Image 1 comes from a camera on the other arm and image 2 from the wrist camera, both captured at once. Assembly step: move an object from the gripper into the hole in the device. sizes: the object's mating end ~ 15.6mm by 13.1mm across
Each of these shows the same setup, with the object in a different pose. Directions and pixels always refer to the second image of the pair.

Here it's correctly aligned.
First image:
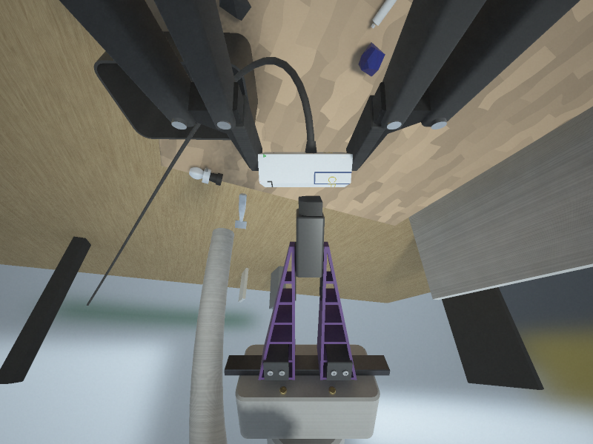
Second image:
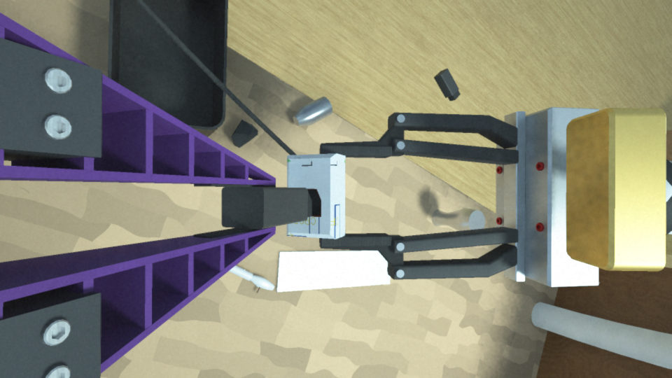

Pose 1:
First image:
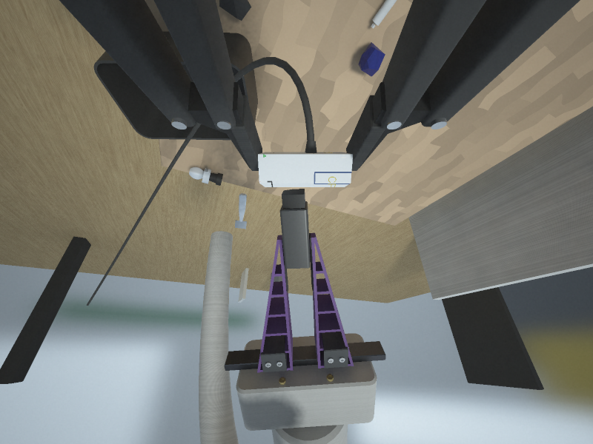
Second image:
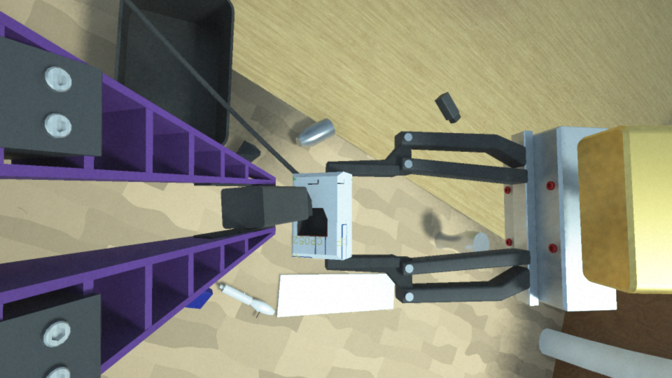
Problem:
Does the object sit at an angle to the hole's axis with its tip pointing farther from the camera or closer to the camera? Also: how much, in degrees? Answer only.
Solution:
0°
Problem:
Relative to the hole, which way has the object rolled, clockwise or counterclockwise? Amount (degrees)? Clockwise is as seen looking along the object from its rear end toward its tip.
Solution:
3° counterclockwise
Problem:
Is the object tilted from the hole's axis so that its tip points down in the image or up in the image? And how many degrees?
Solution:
4° up
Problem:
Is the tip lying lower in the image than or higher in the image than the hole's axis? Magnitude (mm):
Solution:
9.6 mm higher
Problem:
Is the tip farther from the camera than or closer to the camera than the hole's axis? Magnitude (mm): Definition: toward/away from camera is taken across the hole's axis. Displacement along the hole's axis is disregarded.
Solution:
5.0 mm farther
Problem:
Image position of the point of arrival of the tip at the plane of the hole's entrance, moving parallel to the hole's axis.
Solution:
[303, 203]

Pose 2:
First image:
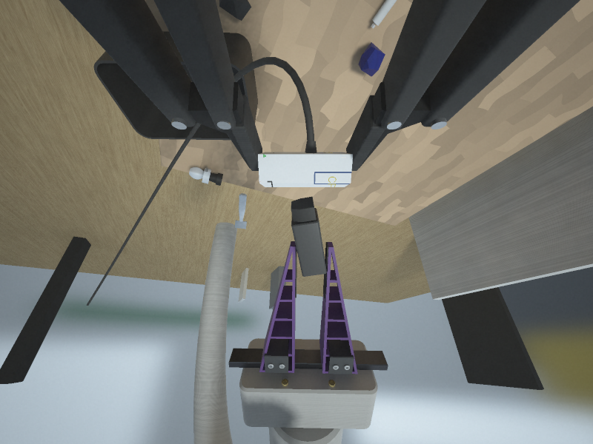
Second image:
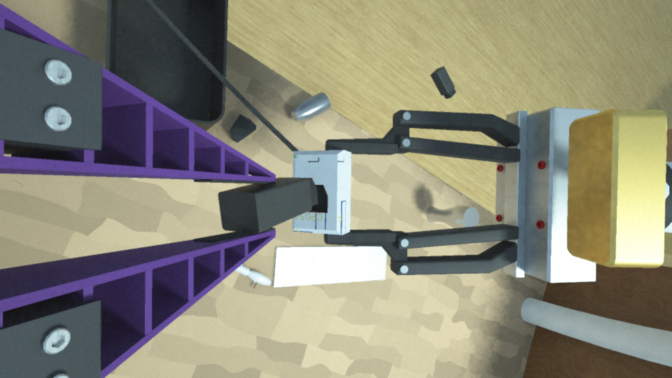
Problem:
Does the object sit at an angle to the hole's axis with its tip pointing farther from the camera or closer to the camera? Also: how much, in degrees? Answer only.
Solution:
10° closer
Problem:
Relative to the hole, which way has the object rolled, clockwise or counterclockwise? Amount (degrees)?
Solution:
1° counterclockwise
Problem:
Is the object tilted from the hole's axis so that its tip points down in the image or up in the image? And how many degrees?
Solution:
10° up
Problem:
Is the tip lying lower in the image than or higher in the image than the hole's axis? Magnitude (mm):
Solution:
4.5 mm higher
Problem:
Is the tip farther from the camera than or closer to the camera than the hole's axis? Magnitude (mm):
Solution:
0.7 mm closer
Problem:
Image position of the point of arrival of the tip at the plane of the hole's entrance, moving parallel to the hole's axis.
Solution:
[313, 190]

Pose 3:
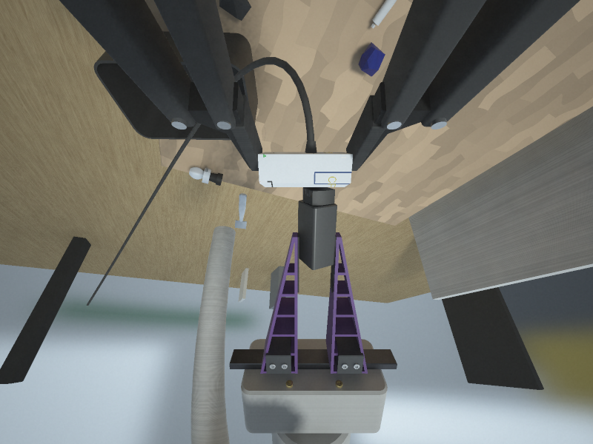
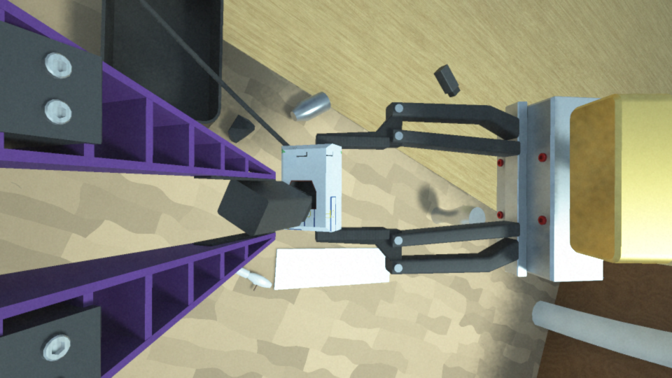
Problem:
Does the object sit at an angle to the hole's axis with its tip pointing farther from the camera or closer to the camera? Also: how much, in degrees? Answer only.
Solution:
0°
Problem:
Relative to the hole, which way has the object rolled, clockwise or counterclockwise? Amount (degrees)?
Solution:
27° clockwise
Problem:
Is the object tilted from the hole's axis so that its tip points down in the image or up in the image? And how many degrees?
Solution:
0°
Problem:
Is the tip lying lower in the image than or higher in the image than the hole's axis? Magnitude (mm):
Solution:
4.2 mm lower
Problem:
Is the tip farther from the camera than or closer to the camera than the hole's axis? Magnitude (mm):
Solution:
0.3 mm farther
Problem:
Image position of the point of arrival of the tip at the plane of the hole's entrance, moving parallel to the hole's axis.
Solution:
[301, 202]

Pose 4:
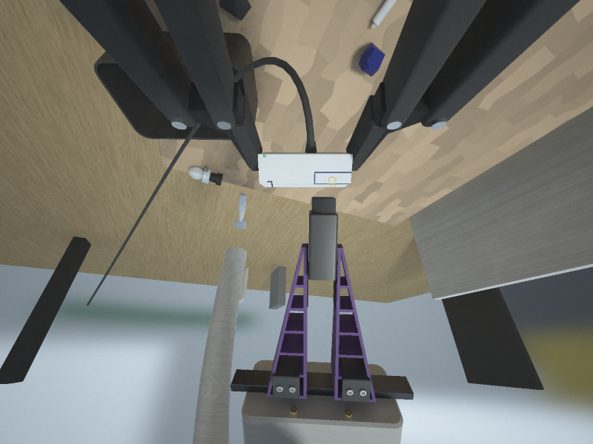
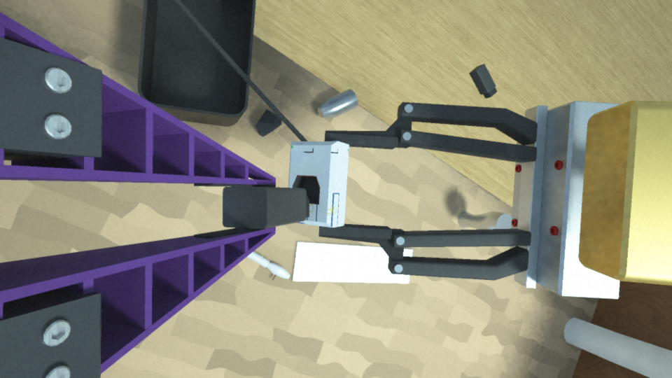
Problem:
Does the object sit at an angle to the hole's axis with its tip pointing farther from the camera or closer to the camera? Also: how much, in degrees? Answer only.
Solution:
9° farther
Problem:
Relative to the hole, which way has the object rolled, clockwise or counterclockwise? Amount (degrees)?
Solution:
3° counterclockwise
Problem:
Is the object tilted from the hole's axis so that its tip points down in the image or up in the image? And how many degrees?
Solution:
0°
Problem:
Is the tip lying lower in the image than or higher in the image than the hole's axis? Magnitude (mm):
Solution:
7.5 mm lower
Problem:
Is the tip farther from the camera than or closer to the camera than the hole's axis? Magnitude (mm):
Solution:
0.7 mm farther
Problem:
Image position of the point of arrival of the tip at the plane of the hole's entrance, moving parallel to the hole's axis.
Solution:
[304, 203]
